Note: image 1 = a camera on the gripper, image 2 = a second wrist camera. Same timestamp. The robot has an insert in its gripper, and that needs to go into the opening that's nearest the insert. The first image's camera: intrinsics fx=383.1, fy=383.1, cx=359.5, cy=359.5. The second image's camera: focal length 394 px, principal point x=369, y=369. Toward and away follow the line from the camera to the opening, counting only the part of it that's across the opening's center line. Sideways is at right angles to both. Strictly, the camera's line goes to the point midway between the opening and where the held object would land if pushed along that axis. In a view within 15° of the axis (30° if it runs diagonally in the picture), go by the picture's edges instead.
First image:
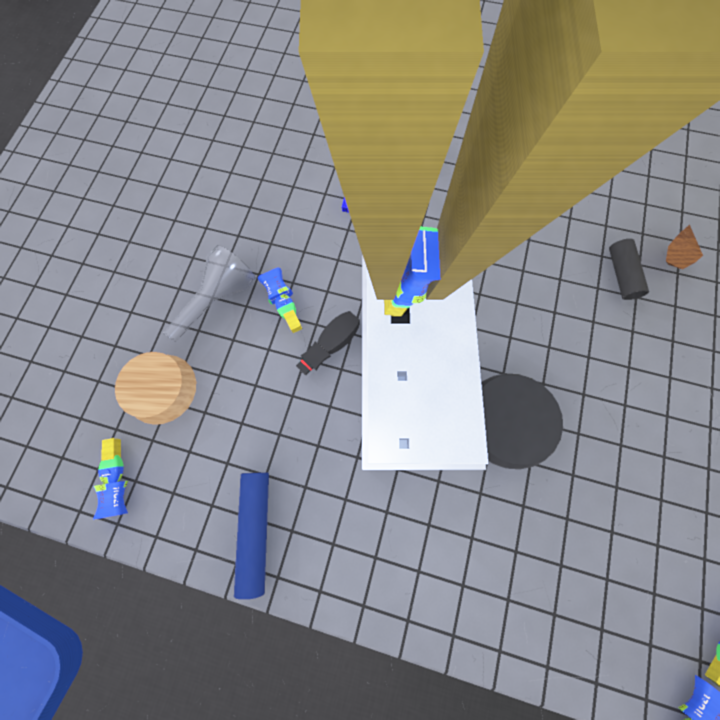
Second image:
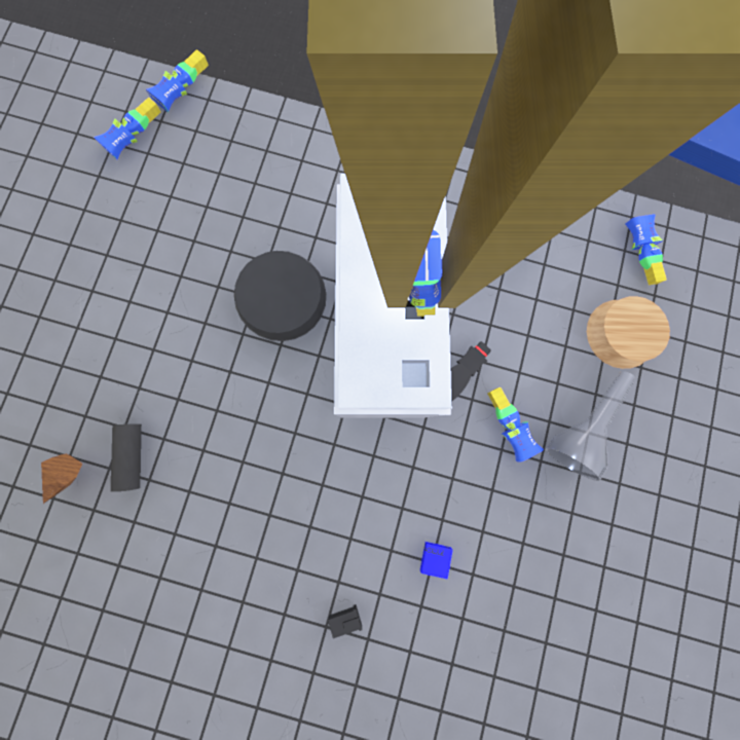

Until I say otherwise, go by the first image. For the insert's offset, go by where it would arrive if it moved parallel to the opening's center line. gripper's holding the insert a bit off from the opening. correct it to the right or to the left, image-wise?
to the right

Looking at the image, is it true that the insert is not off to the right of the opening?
Yes

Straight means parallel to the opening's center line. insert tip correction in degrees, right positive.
11
